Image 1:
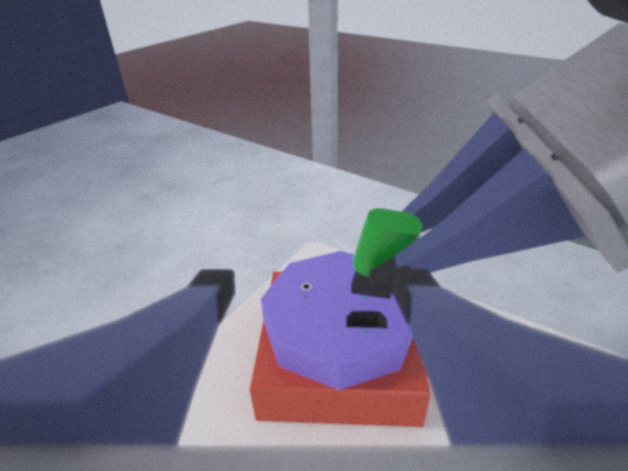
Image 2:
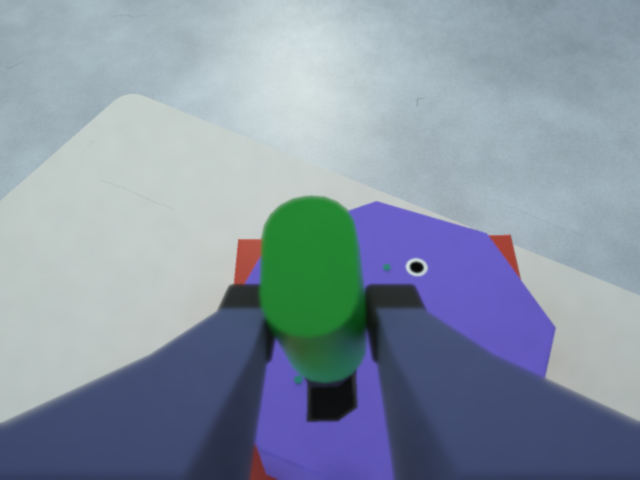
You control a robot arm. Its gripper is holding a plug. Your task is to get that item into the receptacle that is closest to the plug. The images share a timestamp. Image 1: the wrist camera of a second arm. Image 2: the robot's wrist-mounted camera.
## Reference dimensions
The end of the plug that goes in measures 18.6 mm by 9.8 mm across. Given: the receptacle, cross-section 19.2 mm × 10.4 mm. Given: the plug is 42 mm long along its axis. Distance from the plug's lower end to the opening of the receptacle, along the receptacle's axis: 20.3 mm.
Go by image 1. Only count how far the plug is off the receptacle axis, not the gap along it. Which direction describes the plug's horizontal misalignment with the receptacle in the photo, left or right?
Right

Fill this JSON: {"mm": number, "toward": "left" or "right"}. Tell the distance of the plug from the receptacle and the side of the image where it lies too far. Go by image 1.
{"mm": 1, "toward": "right"}

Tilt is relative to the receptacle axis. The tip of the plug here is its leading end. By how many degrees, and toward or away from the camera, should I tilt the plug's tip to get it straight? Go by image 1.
3 degrees, toward the camera.

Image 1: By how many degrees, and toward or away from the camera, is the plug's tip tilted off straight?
3 degrees, away from the camera.

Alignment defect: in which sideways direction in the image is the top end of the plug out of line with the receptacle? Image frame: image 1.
Right

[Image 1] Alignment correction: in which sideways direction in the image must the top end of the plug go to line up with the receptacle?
Left

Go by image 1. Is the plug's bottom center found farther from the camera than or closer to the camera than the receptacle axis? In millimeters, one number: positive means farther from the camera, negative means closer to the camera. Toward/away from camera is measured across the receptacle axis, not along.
0

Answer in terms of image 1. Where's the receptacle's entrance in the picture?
[366, 319]

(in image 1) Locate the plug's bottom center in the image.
[369, 289]

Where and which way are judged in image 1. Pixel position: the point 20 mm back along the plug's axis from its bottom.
[380, 259]

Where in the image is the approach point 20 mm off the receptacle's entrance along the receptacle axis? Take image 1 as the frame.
[368, 289]

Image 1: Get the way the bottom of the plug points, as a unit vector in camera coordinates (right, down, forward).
[-0.16, 0.74, 0.65]

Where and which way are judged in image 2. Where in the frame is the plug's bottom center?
[332, 342]

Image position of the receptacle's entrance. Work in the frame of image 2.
[331, 379]

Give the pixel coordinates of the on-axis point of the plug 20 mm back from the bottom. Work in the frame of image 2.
[323, 311]

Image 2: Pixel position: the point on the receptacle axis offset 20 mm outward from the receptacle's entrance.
[330, 339]

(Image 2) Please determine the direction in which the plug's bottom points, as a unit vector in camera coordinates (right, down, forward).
[0.10, 0.44, 0.89]

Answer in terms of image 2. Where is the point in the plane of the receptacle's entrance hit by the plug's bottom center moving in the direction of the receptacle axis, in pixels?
[333, 382]

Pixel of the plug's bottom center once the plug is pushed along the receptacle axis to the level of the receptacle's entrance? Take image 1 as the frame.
[367, 318]
